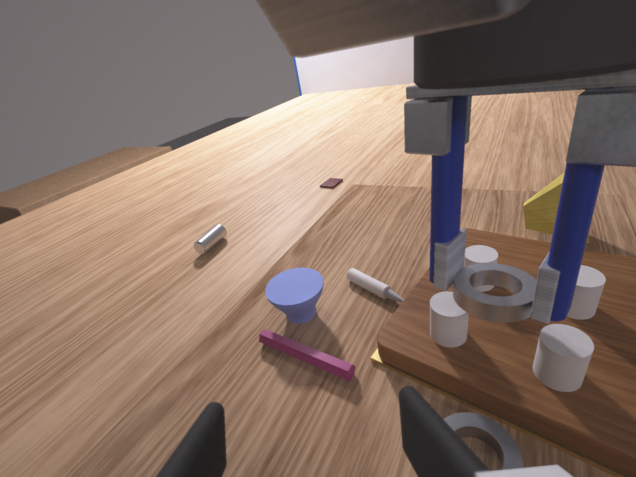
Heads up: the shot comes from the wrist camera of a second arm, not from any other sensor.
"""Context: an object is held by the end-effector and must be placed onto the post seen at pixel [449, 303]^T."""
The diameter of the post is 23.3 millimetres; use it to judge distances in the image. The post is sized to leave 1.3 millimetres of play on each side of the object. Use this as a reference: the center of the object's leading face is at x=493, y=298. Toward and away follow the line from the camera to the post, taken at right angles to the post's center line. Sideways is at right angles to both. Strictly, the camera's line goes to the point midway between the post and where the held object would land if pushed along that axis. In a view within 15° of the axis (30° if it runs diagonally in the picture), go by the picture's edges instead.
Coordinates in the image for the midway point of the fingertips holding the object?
x=493, y=292

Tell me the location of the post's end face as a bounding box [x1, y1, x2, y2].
[429, 291, 469, 316]

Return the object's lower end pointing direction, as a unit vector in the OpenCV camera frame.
[0.12, 0.89, 0.44]

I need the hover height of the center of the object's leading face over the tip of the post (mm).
16.5 mm

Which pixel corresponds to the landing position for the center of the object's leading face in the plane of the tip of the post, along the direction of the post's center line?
x=490, y=320

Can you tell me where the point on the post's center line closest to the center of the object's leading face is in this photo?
x=449, y=282

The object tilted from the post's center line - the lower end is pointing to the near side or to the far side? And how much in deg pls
near side, 5 degrees

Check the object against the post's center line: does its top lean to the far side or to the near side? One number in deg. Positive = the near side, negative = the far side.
-5

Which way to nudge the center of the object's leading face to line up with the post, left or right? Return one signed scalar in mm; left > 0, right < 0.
23.5

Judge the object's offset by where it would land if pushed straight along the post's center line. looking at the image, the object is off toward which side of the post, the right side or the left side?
the right side

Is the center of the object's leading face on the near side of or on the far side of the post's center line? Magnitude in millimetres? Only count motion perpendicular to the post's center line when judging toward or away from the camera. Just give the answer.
near side, 9.6 mm
